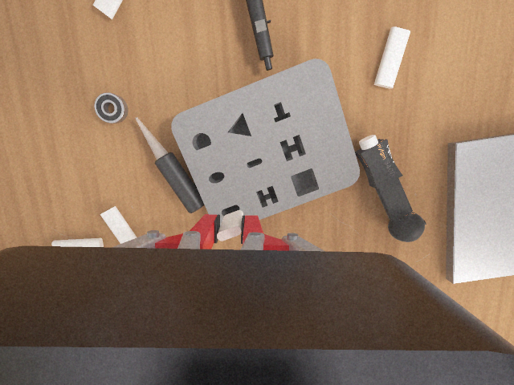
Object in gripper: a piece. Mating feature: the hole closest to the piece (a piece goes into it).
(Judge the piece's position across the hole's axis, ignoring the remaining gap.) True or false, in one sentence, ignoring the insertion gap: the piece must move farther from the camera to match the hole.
True, it must move farther from the camera.
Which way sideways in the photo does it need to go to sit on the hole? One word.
left
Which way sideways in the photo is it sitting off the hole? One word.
right
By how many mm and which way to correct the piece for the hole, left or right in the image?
2.8 mm left
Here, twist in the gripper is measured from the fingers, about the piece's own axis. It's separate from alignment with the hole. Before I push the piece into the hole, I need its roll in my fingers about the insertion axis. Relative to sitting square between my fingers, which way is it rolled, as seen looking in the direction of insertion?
Counterclockwise
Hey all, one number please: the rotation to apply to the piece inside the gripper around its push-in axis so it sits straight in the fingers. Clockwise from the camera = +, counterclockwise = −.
21.7°
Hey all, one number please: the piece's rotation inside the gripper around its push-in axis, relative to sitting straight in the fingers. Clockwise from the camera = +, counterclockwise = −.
-21.7°
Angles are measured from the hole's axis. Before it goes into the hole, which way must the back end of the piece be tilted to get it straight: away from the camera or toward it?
The back end must be tilted 2.4° away from the camera.
